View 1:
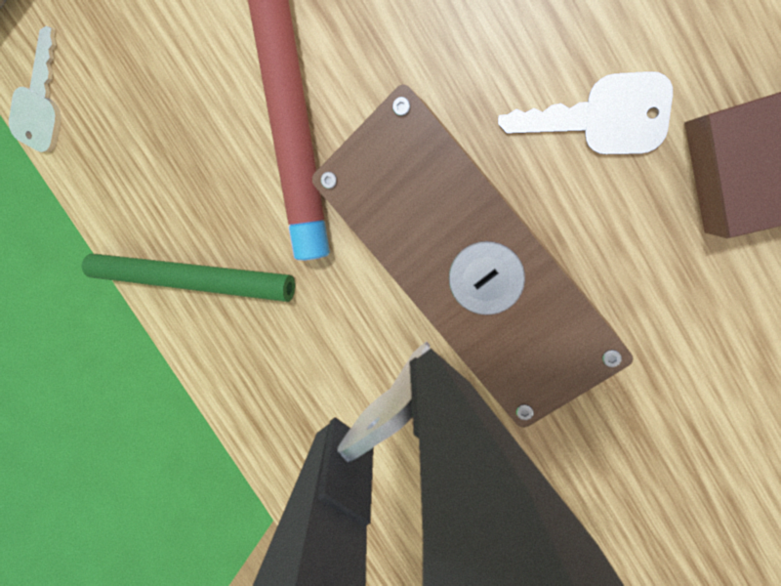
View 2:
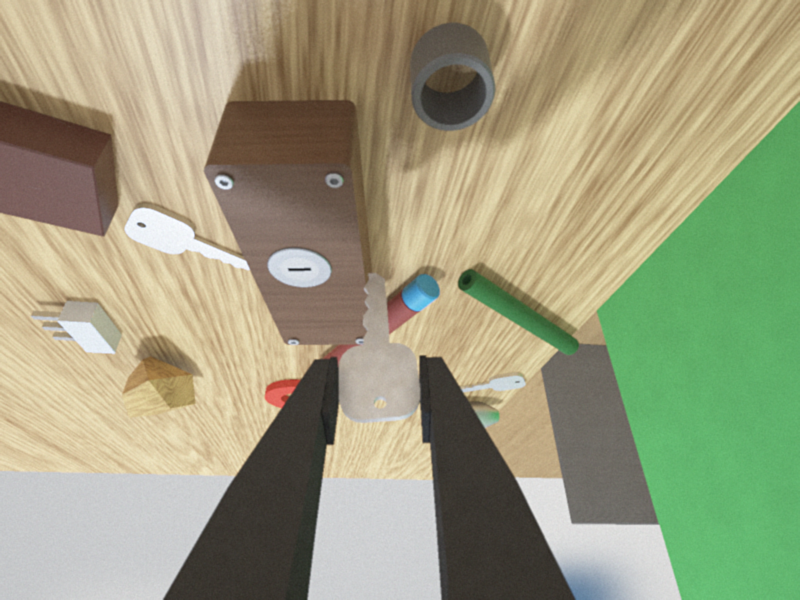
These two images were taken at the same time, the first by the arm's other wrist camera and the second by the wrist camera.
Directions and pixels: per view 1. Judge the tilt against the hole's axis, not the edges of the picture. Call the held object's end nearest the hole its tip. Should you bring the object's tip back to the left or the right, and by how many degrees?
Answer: The left, 2°
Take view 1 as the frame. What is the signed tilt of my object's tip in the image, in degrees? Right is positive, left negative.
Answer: 2°
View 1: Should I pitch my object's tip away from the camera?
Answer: Yes.
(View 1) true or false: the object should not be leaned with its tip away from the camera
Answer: false
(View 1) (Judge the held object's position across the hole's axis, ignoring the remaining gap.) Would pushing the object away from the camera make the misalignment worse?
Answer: Yes
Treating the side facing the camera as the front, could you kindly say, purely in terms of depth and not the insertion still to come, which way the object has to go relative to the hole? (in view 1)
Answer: Toward the front
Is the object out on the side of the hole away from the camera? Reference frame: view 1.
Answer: Yes
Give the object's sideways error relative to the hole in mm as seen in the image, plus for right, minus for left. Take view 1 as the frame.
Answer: -11 mm
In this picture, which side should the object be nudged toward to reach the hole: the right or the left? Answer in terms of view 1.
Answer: It should be nudged toward the right.
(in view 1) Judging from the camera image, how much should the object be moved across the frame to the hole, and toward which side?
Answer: 11 mm toward the right
